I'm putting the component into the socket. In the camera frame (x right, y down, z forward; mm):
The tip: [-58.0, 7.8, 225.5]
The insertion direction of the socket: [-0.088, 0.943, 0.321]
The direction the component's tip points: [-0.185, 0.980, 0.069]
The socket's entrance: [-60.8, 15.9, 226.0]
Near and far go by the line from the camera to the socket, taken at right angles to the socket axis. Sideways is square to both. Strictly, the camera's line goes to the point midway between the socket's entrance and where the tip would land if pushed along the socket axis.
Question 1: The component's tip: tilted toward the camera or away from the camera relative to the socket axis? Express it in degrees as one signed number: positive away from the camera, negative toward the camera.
-13
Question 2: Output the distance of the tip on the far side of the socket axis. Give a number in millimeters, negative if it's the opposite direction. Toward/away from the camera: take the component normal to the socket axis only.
1.5
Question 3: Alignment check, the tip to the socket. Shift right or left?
Left
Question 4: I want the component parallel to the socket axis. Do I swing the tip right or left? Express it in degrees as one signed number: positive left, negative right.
-9
